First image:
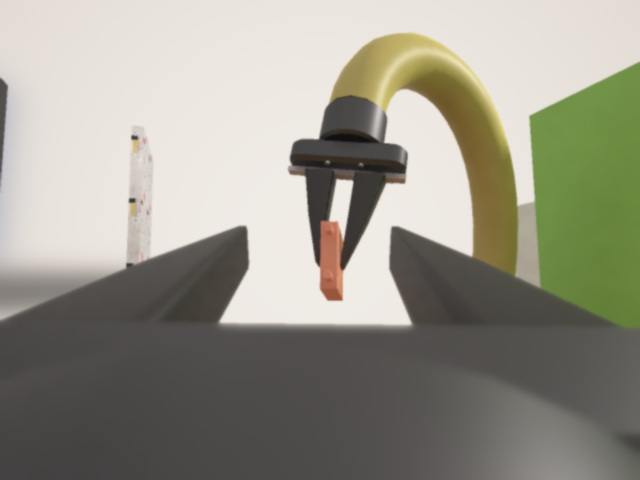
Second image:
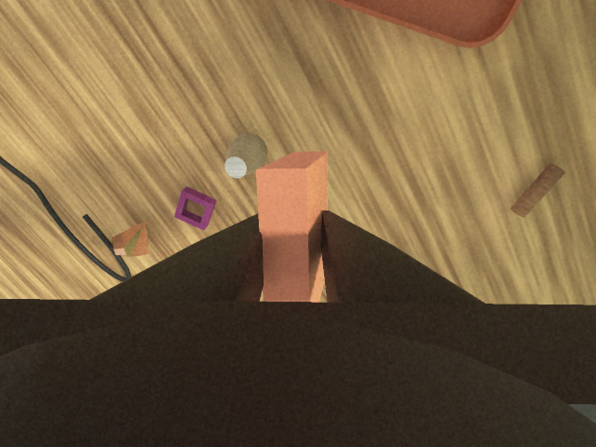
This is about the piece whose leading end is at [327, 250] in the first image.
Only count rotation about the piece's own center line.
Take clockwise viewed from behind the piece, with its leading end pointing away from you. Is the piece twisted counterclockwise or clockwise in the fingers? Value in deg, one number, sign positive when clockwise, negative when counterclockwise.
+9

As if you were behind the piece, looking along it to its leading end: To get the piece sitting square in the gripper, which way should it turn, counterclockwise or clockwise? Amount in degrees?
counterclockwise, 9°
